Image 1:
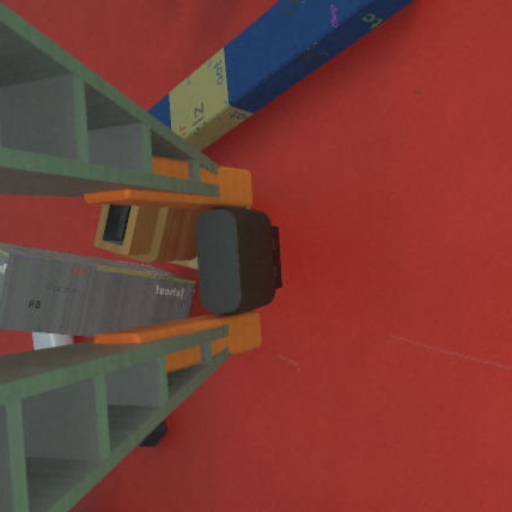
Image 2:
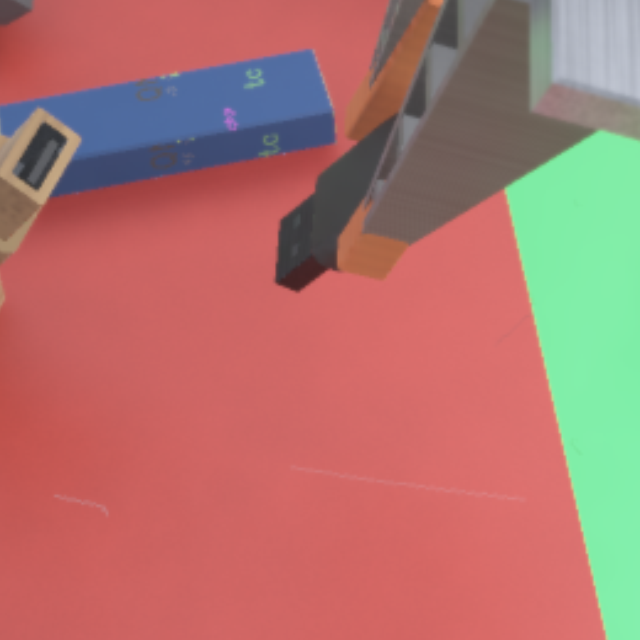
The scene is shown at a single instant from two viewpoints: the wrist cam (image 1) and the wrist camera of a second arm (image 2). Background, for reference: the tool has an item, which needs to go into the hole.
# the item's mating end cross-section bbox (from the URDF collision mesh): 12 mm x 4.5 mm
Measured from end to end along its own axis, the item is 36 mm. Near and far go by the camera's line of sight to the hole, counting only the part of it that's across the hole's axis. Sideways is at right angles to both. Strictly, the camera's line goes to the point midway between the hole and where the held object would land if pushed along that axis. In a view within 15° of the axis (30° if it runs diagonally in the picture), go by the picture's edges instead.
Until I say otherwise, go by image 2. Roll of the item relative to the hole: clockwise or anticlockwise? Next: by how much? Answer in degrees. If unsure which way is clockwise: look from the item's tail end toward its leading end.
18 degrees anticlockwise
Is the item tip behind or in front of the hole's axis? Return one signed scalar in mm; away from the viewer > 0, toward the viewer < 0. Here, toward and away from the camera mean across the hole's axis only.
10.8
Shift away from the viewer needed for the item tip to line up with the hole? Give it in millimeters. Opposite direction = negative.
-10.8
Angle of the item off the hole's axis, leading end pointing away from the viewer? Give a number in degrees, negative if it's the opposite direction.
0
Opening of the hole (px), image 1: (118, 216)
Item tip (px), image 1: (269, 257)
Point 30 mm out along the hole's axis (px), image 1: (52, 210)
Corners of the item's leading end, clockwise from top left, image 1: (256, 227), (278, 226), (282, 287), (260, 288)
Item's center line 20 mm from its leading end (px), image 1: (244, 259)
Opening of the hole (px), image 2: (40, 155)
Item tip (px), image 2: (288, 256)
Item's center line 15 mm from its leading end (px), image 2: (342, 214)
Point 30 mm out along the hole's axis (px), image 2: (133, 59)
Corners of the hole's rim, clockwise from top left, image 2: (43, 120), (69, 138), (37, 192), (10, 173)
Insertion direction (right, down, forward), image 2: [-0.59, 0.39, 0.71]
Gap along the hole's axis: 15.0 mm
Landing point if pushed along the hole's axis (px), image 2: (238, 295)
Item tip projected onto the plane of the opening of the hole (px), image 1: (284, 256)
